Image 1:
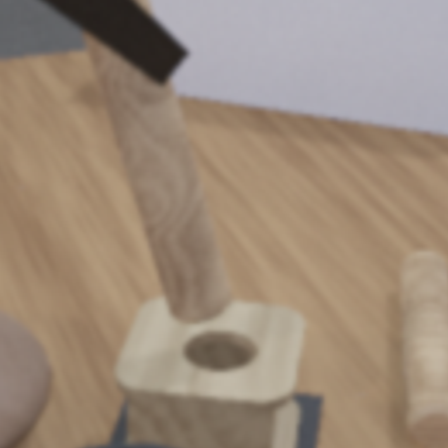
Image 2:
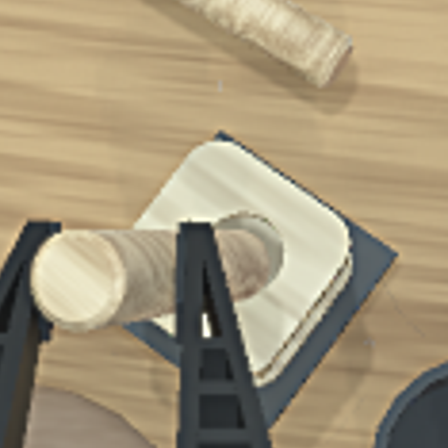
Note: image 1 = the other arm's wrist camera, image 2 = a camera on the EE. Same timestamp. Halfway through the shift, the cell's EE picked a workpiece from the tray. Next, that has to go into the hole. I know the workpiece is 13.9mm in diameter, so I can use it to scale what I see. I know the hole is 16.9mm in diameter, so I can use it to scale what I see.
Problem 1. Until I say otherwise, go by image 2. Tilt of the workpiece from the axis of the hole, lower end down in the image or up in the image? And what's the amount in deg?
up, 11°
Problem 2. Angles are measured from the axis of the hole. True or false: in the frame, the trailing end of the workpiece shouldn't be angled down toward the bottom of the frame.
True
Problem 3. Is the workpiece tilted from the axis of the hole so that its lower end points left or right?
right
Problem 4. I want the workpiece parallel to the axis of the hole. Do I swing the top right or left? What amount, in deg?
right, 11°
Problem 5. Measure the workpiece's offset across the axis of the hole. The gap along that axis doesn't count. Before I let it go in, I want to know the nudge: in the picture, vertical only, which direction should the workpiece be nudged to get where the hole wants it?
Up
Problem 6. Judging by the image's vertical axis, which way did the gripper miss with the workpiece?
Down
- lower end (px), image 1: x=202, y=310
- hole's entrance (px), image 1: x=220, y=350
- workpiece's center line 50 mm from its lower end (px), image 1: x=135, y=84
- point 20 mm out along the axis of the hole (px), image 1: x=220, y=271
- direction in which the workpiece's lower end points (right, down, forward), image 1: [0.25, 0.82, 0.51]
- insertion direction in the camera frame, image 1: [0.00, 0.80, 0.60]
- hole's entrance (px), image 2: x=242, y=253
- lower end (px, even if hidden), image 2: x=237, y=265
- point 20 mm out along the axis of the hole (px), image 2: x=232, y=234
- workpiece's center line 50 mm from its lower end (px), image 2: x=147, y=274
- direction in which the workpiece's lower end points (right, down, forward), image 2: [0.28, 0.15, 0.95]
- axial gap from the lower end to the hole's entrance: 11.6 mm
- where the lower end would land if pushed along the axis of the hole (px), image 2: x=242, y=275
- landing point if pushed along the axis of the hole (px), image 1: x=202, y=355
